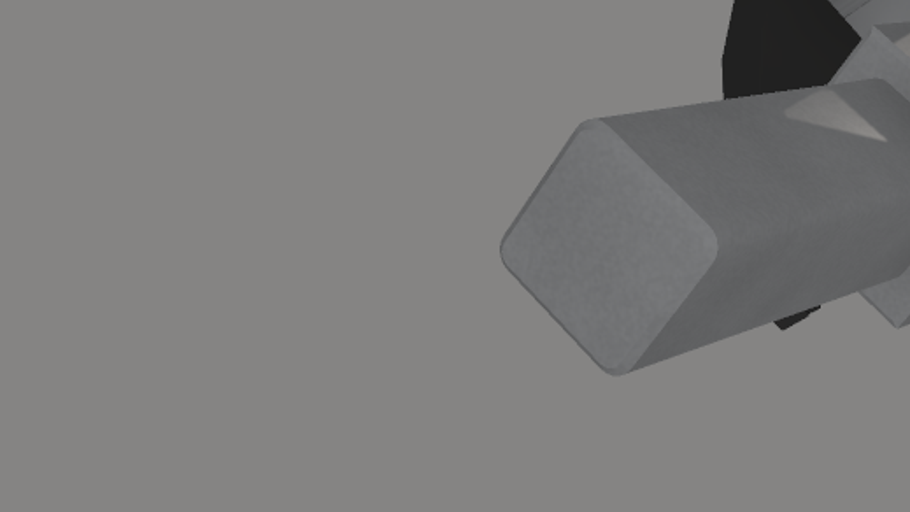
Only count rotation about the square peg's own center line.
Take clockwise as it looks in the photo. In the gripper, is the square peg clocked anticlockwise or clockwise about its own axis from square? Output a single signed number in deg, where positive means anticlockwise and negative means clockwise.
19
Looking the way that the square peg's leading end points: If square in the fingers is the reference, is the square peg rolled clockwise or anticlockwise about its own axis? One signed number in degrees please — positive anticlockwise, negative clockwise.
-19
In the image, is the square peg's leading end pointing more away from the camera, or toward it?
toward
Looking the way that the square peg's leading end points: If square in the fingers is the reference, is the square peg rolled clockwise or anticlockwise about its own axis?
clockwise
